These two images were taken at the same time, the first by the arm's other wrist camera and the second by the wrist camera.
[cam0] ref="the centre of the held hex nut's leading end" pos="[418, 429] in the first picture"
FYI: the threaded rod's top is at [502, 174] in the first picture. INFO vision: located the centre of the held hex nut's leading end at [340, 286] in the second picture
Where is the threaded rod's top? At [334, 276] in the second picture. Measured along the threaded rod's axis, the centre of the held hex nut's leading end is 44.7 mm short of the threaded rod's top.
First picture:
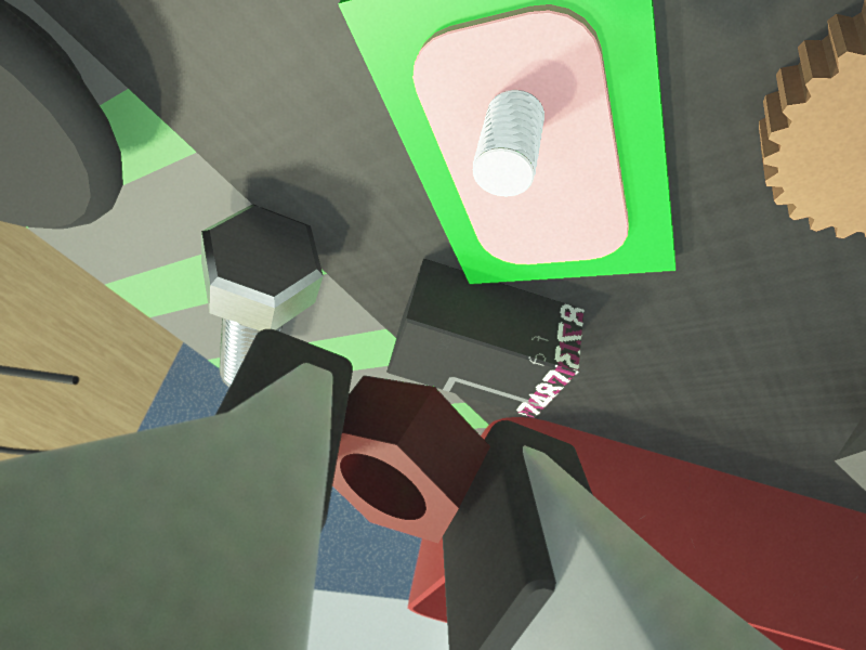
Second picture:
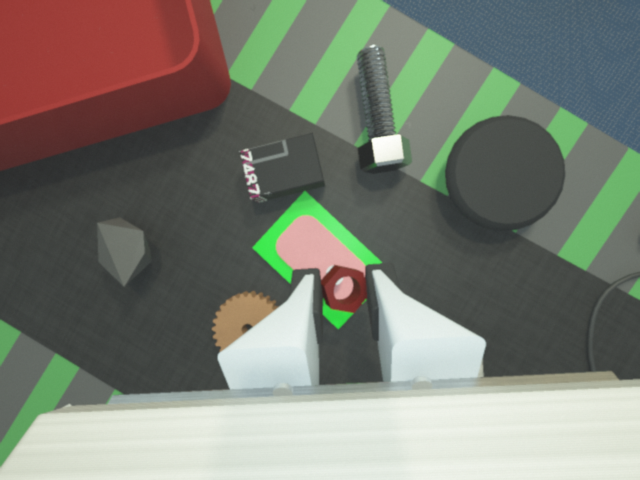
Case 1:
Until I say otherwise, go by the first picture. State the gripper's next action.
Swing the held hex nut's tail end 16 degrees to the right and 10 degrees further from the camera, pivoting on its leading end. Move the held hex nut 3.4 mm to the right. Then slide it straight on.
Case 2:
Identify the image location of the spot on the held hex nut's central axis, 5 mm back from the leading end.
[397, 462]
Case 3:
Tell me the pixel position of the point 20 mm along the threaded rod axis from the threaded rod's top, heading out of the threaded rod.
[482, 272]
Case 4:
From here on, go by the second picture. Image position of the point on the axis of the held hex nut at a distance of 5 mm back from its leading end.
[344, 288]
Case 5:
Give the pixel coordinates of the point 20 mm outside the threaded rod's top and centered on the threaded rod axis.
[333, 281]
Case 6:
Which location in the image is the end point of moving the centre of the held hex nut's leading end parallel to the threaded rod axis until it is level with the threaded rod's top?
[340, 274]
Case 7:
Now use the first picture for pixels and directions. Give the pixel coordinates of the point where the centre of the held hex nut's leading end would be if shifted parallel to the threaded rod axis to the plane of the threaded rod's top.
[481, 169]
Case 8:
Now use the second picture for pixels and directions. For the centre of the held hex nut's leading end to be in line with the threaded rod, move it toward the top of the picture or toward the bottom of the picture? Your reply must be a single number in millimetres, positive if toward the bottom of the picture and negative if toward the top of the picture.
1.2
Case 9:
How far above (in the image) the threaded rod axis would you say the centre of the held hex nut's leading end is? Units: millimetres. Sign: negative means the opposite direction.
1.2
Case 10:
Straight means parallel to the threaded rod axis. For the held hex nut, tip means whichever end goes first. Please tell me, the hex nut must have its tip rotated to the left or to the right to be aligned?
To the right.
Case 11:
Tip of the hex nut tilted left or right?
Left
